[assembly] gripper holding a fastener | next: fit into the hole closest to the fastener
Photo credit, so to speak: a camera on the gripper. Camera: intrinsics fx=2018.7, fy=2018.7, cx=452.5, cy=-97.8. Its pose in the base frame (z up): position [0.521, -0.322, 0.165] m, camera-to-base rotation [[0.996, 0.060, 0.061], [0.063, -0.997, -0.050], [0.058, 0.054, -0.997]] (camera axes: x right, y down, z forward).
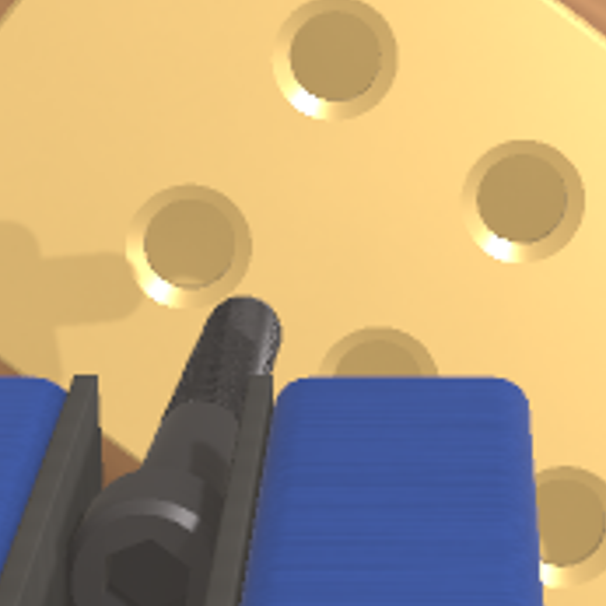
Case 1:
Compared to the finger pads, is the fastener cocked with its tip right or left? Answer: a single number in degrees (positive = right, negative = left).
+1
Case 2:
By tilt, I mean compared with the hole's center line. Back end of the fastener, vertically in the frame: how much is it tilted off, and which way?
3°, down
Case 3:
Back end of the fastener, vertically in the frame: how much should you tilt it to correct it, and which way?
3°, up
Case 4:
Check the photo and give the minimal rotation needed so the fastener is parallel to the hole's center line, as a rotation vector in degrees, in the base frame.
[-3, 4, 0]
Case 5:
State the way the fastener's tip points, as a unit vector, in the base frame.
[0.07, 0.05, -1.00]
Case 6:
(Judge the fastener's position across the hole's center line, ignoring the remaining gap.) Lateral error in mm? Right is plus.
4.4 mm
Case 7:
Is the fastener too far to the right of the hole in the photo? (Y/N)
Y
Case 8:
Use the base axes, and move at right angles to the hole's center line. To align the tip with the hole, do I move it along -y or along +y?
+y
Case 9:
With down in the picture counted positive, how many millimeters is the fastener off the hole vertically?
2.5 mm
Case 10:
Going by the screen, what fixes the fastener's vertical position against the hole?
Bring it higher
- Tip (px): (244,331)
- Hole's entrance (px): (188,246)
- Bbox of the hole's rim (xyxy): [142, 201, 234, 291]
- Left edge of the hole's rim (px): (142,247)
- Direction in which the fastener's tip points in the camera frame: [0.02, -0.10, 0.99]
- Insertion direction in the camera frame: [-0.06, -0.05, 1.00]
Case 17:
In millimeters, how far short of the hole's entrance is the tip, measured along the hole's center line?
Hard to tell from nearly end-on: about 7 to 22 mm. A look from the side would settle it.
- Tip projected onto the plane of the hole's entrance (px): (252,280)
